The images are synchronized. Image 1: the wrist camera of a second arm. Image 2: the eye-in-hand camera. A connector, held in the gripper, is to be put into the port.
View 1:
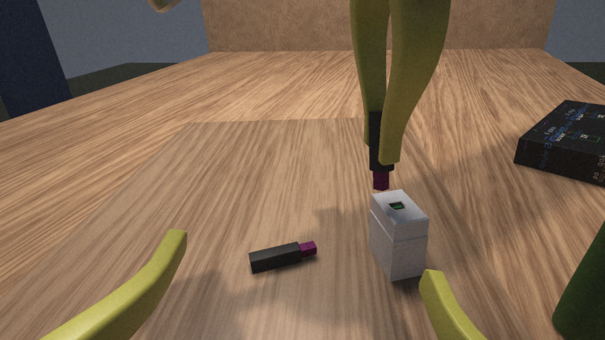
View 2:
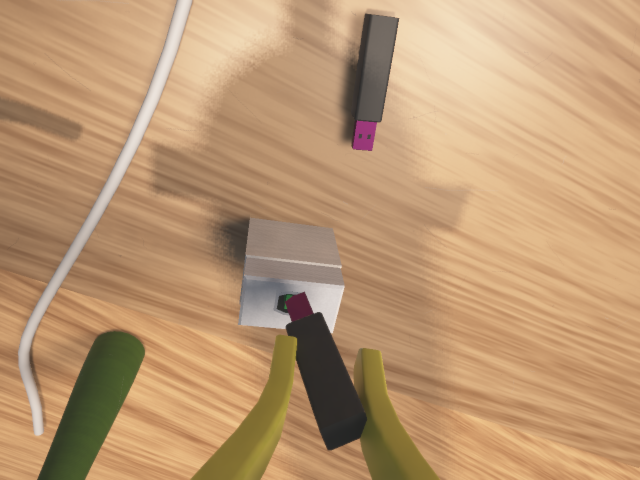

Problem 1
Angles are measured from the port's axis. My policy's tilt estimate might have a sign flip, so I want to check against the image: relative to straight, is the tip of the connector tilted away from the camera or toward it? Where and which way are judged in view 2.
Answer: The tip is tilted toward the camera.

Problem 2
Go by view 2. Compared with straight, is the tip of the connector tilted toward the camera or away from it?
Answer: The tip is tilted 5° toward the camera.

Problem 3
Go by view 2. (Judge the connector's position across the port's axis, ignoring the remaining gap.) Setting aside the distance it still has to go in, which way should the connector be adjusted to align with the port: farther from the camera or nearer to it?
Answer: Farther

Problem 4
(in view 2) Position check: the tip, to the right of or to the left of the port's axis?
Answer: right

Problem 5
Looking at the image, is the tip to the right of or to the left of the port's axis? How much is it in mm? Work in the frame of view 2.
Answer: right, 3 mm

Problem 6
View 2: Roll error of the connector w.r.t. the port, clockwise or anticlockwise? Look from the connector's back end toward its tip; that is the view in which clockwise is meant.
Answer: anticlockwise

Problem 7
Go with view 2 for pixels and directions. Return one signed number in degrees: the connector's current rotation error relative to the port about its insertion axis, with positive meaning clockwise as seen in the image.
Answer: -25
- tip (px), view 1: (381, 188)
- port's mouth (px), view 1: (397, 205)
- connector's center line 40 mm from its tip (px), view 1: (381, 125)
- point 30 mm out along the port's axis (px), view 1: (400, 164)
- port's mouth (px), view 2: (288, 303)
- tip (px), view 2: (297, 303)
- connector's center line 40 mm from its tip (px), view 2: (335, 403)
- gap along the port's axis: 14 mm
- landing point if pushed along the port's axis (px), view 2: (295, 279)
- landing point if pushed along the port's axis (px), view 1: (380, 208)
